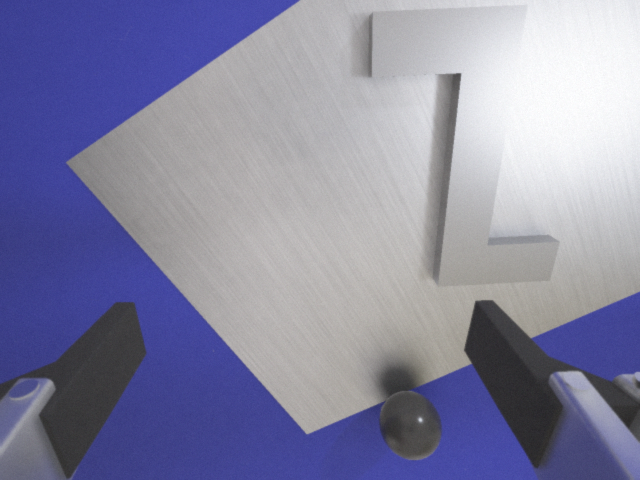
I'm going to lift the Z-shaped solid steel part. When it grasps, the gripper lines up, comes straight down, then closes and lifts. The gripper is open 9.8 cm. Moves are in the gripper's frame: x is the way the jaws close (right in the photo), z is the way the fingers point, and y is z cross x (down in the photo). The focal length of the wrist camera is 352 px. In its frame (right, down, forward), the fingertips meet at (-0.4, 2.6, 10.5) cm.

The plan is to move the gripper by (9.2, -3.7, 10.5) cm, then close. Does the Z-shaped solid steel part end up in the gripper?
Yes.

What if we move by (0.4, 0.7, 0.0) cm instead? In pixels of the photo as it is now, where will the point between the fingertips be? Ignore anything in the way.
(319, 346)

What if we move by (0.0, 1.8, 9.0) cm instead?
(307, 250)

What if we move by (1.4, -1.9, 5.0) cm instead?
(341, 212)

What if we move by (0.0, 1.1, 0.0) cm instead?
(307, 356)
